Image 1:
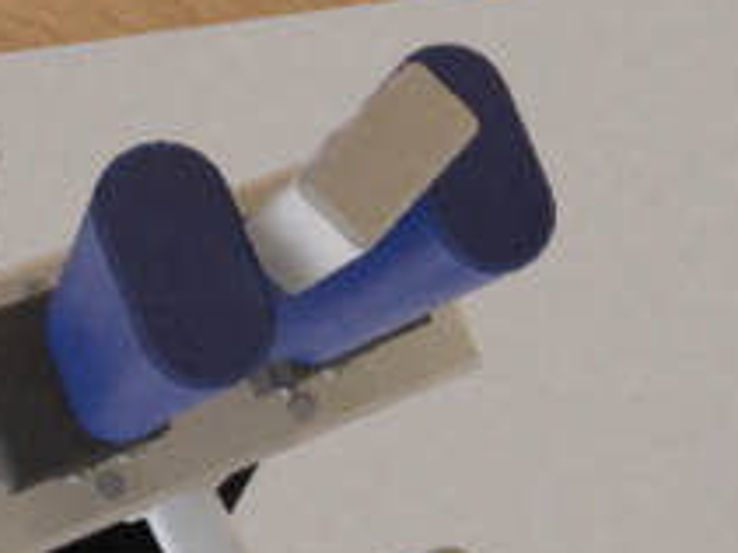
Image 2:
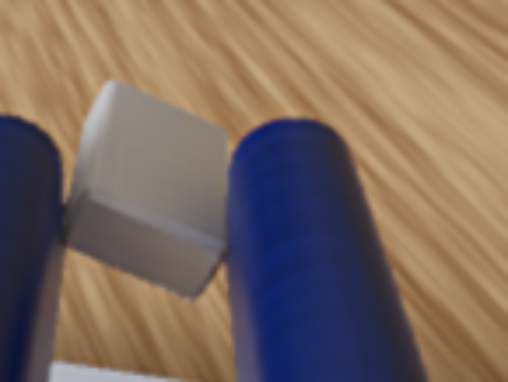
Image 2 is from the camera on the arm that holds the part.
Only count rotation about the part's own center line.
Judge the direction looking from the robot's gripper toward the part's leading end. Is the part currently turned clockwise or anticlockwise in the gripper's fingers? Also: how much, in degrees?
Clockwise, 25°
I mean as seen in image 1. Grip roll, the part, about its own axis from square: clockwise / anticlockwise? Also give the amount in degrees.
Anticlockwise, 25°
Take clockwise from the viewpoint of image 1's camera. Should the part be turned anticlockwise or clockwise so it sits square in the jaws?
Clockwise
